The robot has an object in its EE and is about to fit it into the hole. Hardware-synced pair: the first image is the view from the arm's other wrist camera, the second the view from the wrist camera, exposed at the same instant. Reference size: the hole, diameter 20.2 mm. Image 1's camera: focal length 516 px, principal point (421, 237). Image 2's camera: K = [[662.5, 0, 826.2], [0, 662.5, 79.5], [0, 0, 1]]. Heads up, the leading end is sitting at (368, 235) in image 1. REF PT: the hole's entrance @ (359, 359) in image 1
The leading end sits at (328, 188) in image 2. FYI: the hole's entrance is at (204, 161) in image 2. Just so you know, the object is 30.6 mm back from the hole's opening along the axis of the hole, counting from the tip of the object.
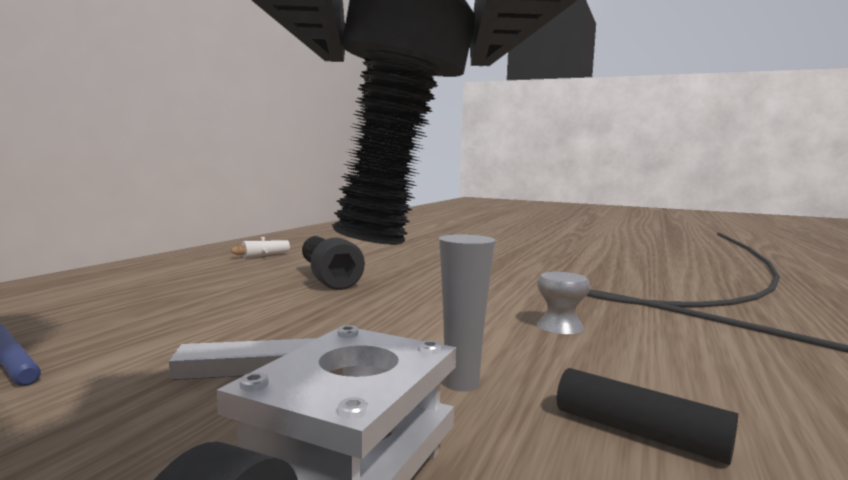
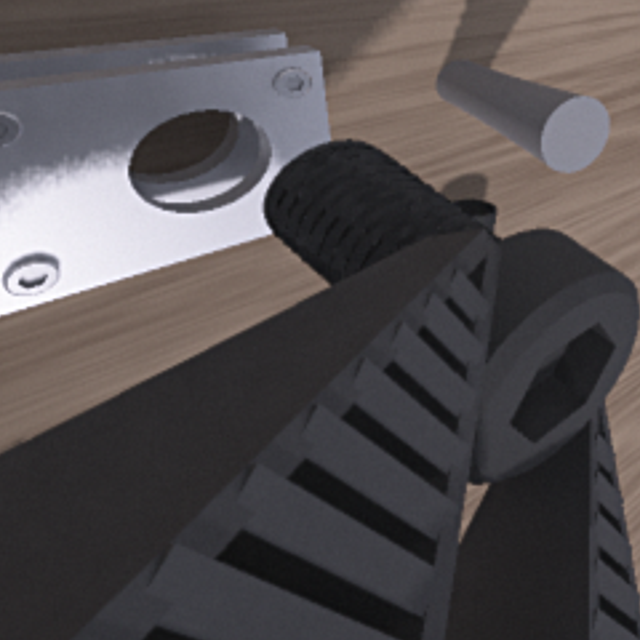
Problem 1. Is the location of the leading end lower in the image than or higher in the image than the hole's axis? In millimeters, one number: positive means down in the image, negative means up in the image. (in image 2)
-0.9
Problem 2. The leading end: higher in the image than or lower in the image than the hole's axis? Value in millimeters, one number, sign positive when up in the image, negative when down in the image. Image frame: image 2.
0.9
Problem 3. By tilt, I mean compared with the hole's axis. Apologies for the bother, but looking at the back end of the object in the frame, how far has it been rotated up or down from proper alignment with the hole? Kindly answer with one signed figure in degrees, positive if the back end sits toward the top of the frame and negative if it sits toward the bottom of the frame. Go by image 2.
-10°
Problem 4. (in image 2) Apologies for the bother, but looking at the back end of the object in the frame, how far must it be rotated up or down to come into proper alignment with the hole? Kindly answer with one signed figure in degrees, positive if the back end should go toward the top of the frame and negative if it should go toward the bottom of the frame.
+10°
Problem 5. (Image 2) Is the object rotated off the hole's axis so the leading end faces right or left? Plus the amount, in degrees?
3 degrees left
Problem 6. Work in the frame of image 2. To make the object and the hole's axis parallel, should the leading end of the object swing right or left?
right
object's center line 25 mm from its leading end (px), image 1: (387, 140)
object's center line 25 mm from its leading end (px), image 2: (414, 258)
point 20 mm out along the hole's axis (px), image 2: (245, 197)
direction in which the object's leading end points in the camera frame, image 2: [-0.84, -0.38, 0.39]
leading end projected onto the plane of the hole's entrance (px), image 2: (259, 137)
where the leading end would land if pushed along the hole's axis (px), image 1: (367, 347)
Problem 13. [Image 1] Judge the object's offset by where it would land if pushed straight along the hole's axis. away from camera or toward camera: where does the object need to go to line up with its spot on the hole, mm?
toward camera, 8.6 mm
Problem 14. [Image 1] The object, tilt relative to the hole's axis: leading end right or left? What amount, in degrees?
10 degrees left
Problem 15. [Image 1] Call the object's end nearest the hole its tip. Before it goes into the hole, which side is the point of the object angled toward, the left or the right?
It's angled toward the left.
